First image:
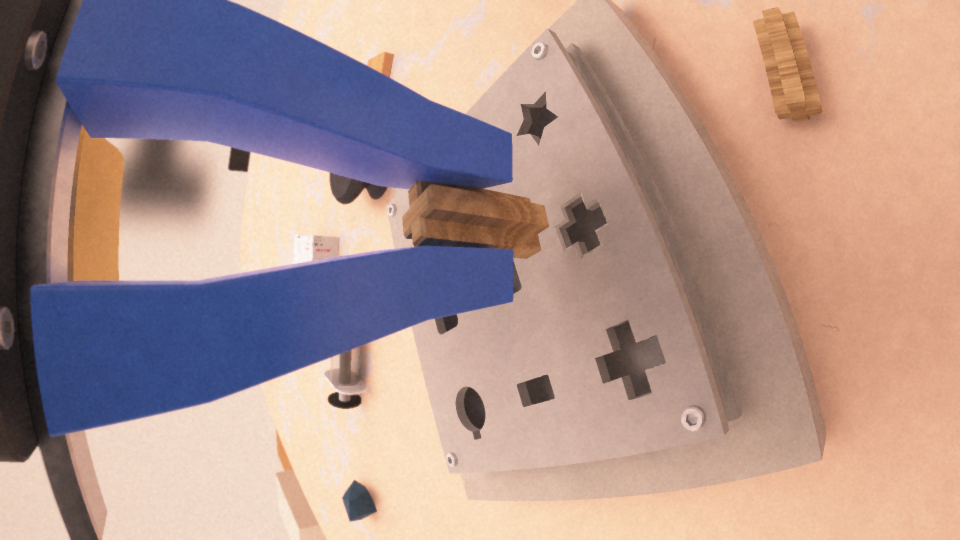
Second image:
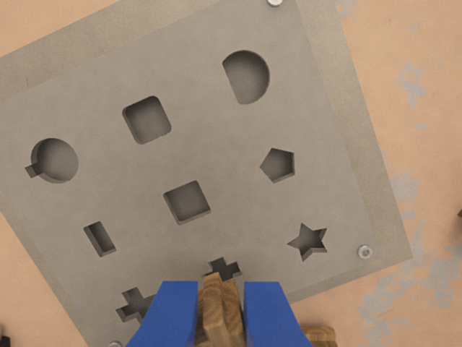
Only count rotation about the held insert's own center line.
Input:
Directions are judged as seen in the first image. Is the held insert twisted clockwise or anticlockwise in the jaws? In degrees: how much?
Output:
20° anticlockwise
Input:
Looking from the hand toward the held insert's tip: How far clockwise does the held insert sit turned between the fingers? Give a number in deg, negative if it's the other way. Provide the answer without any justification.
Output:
-20
